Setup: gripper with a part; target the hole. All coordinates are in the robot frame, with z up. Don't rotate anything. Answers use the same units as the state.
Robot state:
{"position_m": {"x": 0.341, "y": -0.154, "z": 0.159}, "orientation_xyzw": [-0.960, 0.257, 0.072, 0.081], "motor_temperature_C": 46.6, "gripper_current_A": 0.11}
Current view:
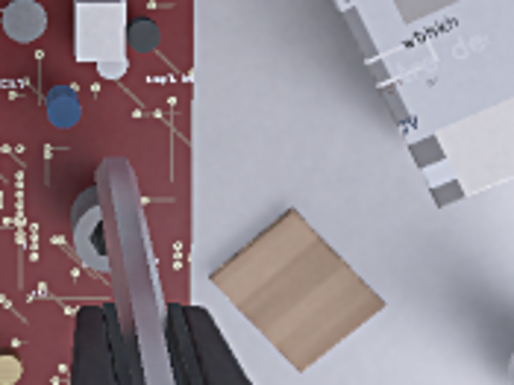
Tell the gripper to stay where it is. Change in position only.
{"x": 0.000, "y": 0.000, "z": 0.000}
